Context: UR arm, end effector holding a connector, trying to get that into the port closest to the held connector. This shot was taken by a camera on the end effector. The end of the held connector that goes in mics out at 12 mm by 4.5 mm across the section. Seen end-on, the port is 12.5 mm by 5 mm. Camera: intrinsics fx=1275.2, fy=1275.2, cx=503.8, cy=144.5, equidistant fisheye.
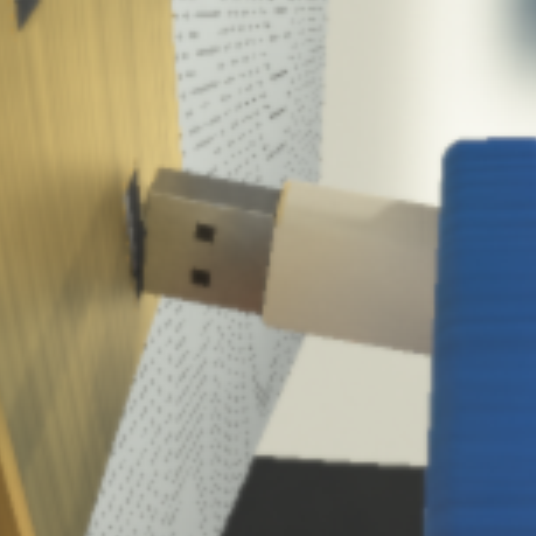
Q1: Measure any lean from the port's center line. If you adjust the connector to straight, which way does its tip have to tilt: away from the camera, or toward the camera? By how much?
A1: Away from the camera, 5 degrees
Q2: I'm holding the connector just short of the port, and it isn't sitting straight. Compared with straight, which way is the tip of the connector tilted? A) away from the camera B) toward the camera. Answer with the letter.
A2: B
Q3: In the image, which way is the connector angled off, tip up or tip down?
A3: Tip up
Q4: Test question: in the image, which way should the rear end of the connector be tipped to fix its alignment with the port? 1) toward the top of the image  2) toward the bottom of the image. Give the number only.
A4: 1
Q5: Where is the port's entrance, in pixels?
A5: (136, 235)
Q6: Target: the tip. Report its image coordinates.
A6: (148, 230)
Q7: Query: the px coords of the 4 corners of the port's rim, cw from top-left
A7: (136, 164), (147, 271), (136, 303), (123, 194)
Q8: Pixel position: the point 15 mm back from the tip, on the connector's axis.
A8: (304, 259)
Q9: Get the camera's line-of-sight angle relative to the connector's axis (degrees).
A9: 81
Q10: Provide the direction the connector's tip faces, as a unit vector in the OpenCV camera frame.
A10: [-0.98, -0.18, -0.11]
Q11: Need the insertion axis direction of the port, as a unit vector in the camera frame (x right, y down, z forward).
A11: [-1.00, -0.06, -0.05]
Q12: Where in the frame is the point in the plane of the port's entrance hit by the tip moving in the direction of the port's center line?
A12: (138, 229)
